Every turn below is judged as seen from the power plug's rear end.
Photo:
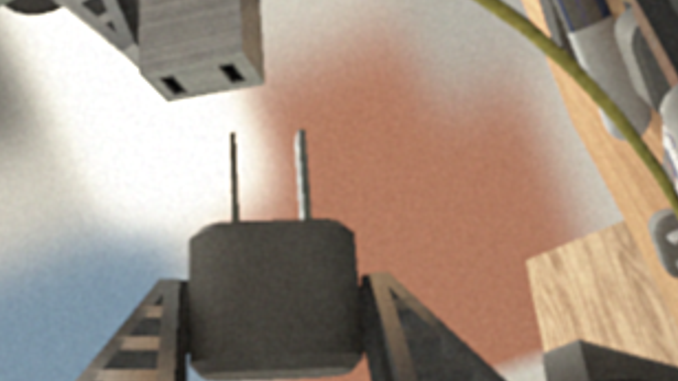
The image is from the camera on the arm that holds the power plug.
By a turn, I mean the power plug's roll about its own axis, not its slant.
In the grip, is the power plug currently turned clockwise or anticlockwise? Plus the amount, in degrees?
0°

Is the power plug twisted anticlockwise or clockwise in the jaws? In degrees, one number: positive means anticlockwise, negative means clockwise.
0
